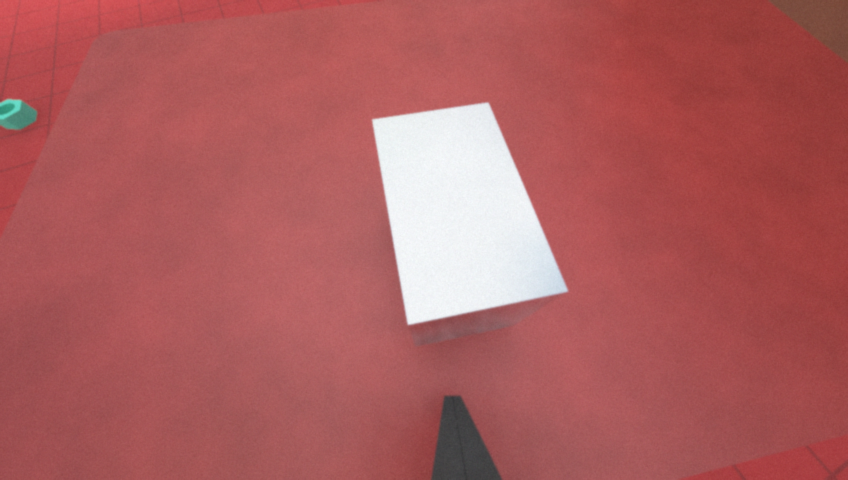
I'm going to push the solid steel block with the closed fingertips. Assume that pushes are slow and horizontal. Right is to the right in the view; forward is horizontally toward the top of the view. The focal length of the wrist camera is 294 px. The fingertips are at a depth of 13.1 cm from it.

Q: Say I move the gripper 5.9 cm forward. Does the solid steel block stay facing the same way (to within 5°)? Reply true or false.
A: true

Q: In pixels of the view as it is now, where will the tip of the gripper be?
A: (447, 275)

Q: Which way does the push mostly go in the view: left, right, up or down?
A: up

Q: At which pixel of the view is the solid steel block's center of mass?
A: (449, 232)

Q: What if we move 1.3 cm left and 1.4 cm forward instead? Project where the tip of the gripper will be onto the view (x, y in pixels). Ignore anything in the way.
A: (424, 367)
